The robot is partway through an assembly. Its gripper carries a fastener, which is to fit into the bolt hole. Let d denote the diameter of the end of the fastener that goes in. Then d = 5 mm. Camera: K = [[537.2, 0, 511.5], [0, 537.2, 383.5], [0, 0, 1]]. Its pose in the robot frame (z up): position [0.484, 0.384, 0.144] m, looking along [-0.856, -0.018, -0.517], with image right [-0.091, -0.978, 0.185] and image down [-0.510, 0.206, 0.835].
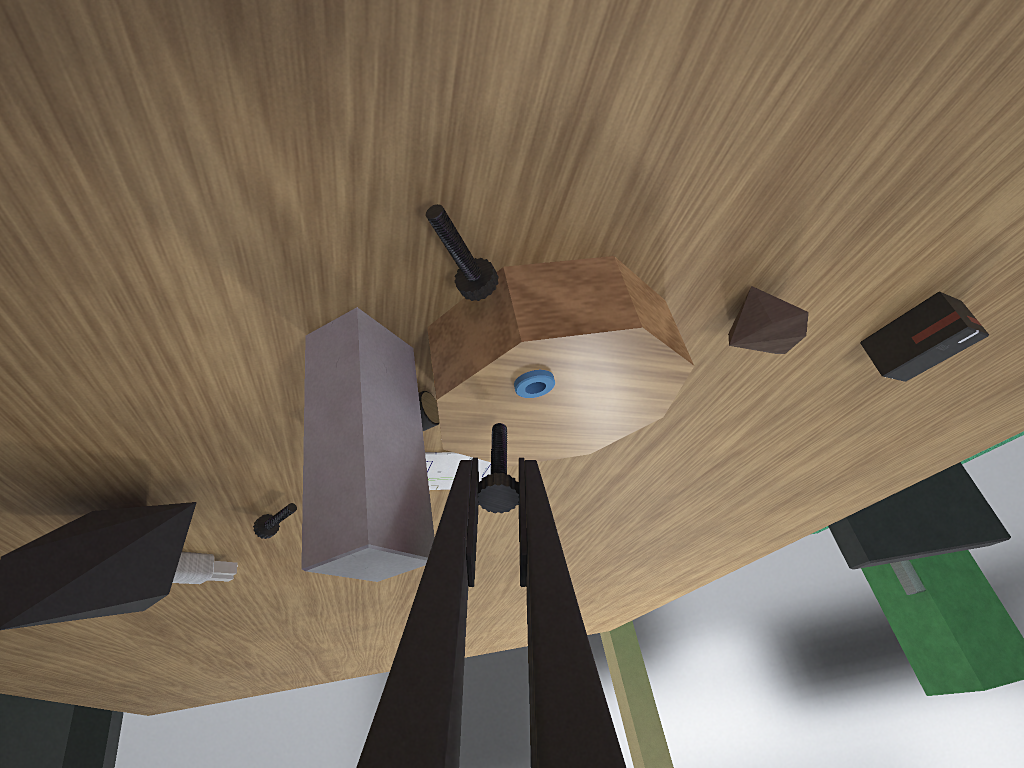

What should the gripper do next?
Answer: Swing the fastener's back end 7.1° right and 22.5° to the far side, pivoting on its tip. Shift the fastener 13.6 mm right and 13.8 mm to the near side. Then push it straight in.

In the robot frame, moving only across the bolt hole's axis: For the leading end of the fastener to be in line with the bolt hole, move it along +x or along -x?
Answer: +x

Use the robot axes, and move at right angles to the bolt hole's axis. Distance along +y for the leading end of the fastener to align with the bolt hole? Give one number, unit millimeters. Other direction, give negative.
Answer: -13.4

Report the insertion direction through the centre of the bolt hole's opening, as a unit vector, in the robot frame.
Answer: [0.00, 0.00, -1.00]

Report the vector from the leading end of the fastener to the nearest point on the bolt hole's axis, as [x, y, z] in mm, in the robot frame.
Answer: [14.1, -13.4, 0.0]

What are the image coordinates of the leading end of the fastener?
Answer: (499, 428)

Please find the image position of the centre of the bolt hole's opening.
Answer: (535, 388)

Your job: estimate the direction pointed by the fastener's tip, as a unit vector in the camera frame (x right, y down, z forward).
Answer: [-0.01, -0.60, 0.80]

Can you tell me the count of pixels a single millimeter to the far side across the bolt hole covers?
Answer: 1.7

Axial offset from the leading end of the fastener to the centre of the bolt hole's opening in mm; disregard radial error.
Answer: 3.7 mm

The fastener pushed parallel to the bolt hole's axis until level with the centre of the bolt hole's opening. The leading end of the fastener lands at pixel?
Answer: (497, 418)
